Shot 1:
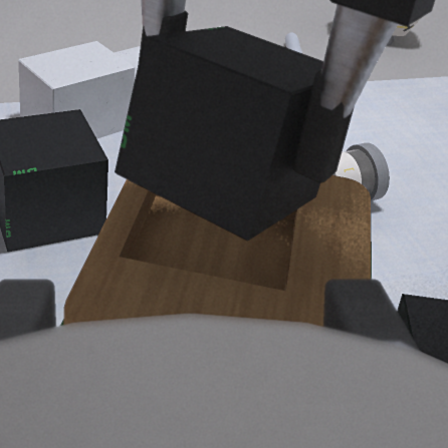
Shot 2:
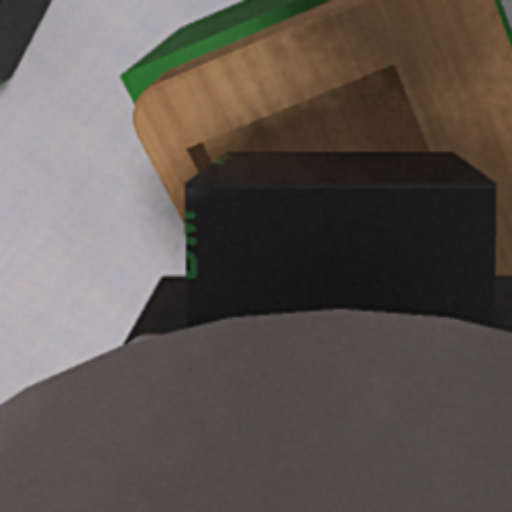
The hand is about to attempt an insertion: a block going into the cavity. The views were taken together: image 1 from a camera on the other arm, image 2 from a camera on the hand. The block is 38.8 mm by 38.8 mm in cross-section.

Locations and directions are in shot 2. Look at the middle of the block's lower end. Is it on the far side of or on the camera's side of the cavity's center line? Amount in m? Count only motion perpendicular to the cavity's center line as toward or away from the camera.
Far side, 0.0040 m
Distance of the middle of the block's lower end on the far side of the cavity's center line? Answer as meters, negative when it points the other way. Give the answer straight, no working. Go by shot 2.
0.0040
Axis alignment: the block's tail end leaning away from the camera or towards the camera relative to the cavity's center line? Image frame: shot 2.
Towards
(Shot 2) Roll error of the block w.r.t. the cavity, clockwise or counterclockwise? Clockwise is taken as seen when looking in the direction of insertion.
Clockwise
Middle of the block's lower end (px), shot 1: [218, 187]
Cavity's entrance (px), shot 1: [216, 222]
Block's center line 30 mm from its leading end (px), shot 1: [248, 77]
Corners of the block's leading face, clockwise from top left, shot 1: [116, 174], [196, 145], [313, 198], [247, 241]
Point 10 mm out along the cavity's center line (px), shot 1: [219, 192]
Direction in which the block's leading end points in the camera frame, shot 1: [-0.23, 0.92, 0.31]
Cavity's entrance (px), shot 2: [332, 204]
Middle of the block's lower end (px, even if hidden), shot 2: [340, 261]
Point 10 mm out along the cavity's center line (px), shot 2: [331, 227]
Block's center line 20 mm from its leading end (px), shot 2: [340, 297]
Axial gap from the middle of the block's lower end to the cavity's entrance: 0.0149 m
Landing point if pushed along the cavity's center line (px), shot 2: [341, 224]
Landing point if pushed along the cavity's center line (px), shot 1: [213, 232]
